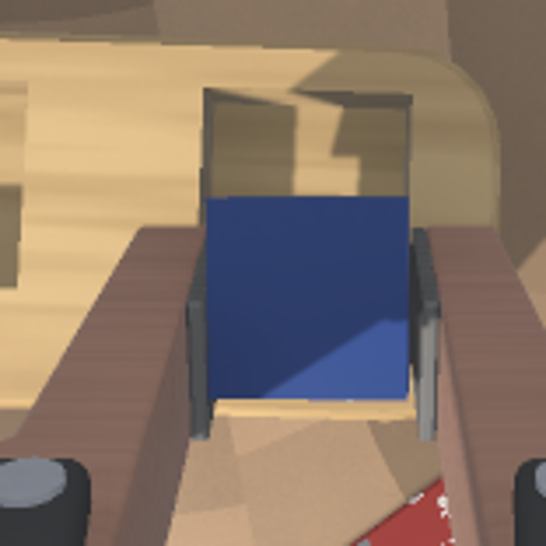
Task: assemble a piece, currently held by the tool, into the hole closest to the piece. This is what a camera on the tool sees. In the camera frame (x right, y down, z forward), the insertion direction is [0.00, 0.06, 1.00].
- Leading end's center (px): (328, 276)
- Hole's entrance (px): (304, 194)
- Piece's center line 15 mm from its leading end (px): (317, 288)
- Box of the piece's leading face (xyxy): [248, 195, 410, 358]
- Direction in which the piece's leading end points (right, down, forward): [0.07, -0.02, 1.00]
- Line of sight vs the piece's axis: 6°
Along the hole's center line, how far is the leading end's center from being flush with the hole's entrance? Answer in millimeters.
Hard to tell when looking along the axis: roughly 0 to 13 mm. A look from the side would help.
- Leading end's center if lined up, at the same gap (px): (303, 192)
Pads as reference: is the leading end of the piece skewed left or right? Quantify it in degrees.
4° right
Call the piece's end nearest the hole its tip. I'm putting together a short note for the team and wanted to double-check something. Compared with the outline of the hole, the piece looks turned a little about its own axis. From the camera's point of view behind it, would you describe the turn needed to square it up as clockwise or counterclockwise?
Clockwise
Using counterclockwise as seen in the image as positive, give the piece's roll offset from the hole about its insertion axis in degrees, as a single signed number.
2
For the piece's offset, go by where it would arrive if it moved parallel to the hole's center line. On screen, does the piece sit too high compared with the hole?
No
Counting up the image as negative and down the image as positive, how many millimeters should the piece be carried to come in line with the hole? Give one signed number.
-9 mm
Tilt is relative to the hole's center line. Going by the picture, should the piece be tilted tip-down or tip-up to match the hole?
tip-down
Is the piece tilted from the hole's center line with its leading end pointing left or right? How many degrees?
4° right
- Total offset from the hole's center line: 10 mm
